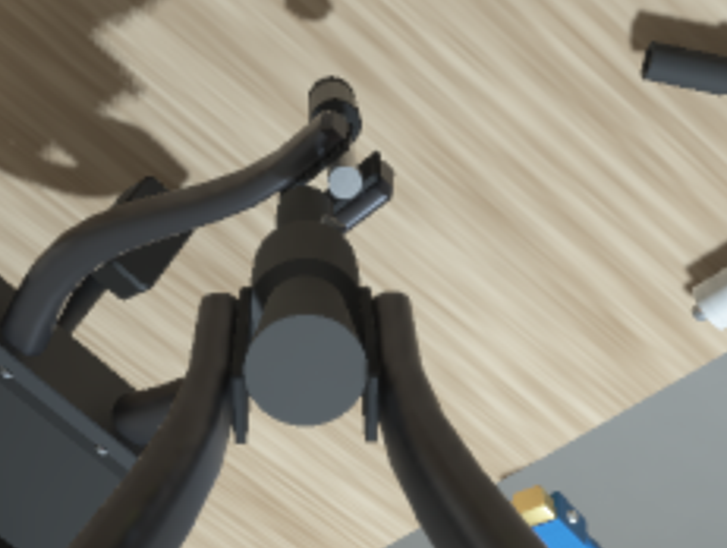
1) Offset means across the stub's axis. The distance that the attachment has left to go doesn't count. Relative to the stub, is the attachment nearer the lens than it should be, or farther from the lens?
Farther

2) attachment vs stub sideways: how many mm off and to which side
9.4 mm, left

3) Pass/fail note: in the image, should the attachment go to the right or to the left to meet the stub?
To the right

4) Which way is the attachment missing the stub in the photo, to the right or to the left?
It's missing it to the left.
